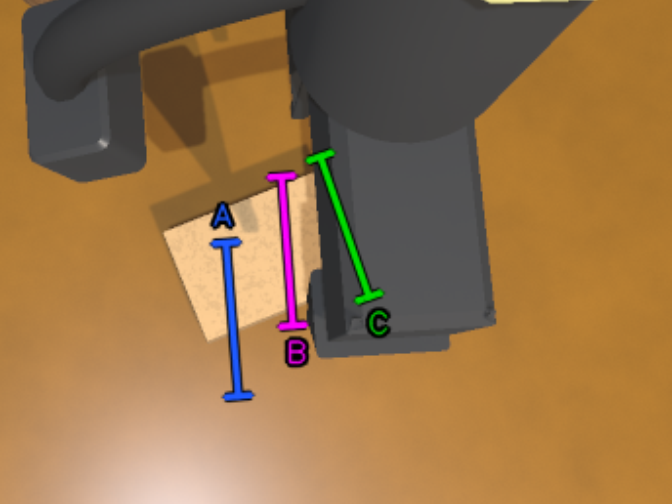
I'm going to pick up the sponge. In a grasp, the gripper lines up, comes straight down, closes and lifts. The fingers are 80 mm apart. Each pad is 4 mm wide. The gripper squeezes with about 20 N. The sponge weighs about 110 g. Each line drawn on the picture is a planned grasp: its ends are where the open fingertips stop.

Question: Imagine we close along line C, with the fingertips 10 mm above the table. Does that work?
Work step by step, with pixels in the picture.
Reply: Open fingertips: (320, 156) and (369, 296)
Way in: clear.
The fingers overlap it by 16 mm from their tips.
Width at the pads: 59 mm
Once gripped, the pads press on it head-on.
Weight: about 110 g
Center of mass: (267, 257), 45 mm horizontally from the middle of where it's gripped
The pads can hold that.
Answer: Yes
